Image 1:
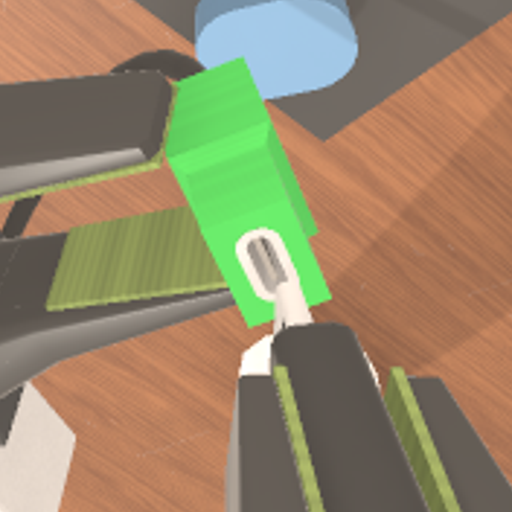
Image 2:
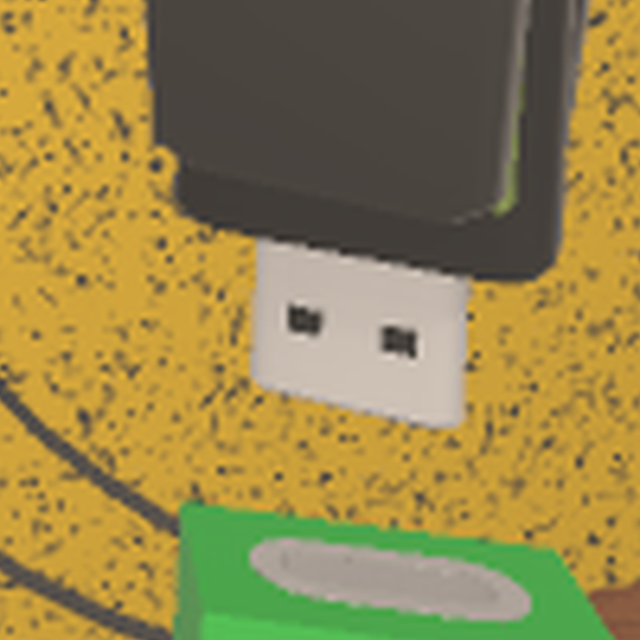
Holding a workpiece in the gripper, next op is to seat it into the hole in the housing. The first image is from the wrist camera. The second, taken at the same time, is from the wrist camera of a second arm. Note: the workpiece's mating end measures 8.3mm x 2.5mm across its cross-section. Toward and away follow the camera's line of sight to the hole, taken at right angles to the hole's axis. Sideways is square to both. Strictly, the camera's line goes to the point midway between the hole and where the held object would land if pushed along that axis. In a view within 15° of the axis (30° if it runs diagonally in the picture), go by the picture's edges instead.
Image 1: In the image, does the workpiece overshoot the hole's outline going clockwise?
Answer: Yes.
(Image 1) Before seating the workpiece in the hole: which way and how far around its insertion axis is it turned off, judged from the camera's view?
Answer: clockwise 20°
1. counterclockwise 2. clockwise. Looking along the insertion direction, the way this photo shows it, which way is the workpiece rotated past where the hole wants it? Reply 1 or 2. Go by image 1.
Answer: 2
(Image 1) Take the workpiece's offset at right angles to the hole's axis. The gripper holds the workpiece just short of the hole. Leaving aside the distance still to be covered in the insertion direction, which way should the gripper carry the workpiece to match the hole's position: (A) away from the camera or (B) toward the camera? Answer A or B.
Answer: A
